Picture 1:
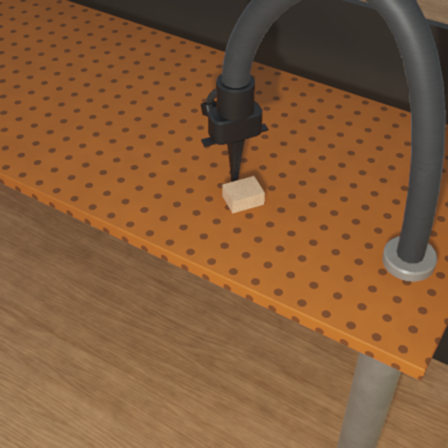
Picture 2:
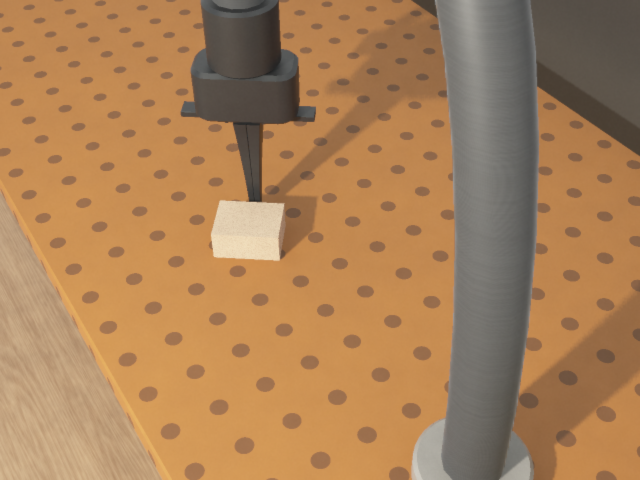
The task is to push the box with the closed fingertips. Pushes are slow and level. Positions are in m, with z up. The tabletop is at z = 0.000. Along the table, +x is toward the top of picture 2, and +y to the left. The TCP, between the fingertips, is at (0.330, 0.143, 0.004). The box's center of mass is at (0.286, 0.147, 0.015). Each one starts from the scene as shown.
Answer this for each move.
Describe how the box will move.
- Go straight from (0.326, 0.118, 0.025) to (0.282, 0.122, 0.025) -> It slides, and turns clockwise by about 35° (seen from above).
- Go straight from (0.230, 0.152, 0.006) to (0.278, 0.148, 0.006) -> It slides along with almost no turn.
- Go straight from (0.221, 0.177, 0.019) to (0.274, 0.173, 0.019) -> It slides, and turns clockwise by about 15° (seen from above).
